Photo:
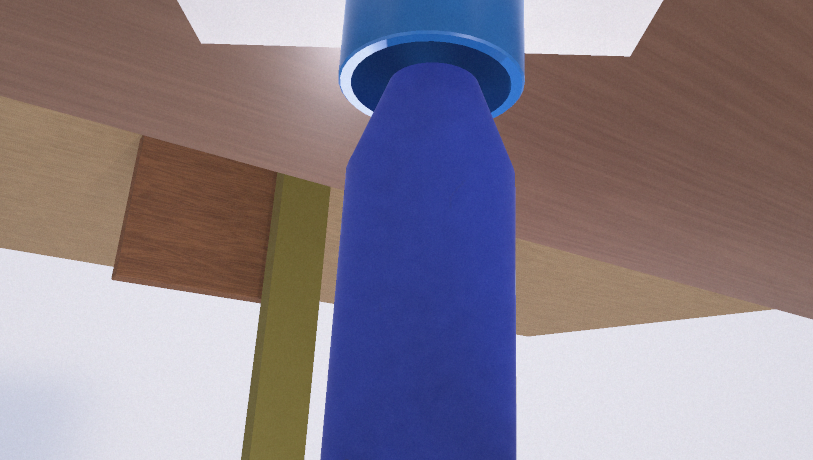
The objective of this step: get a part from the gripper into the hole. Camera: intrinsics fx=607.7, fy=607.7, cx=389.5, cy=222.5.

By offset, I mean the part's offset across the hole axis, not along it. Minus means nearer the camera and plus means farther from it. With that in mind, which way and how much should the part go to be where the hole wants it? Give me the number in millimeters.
+2.3 mm
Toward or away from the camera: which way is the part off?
Toward the camera
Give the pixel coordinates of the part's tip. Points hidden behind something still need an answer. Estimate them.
[433, 87]
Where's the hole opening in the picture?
[430, 88]
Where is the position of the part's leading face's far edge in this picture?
[432, 109]
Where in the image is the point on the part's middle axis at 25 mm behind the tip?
[428, 210]
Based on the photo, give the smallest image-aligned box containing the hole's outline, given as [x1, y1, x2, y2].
[350, 41, 511, 125]
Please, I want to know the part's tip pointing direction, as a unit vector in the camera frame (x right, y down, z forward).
[0.06, -0.95, 0.31]
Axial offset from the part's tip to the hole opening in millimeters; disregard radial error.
1.2 mm
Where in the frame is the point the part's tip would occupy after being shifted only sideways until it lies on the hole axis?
[430, 93]
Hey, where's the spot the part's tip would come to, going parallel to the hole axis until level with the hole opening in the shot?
[433, 82]
